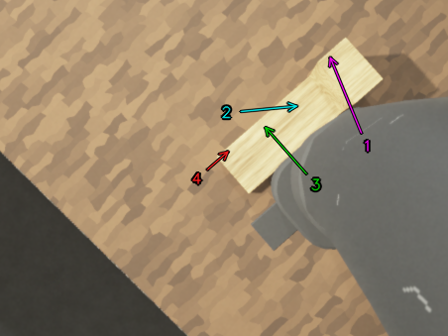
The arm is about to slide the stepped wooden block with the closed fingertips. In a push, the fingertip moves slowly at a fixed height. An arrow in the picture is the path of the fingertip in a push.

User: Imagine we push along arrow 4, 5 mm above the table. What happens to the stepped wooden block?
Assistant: It slides along with almost no turn.
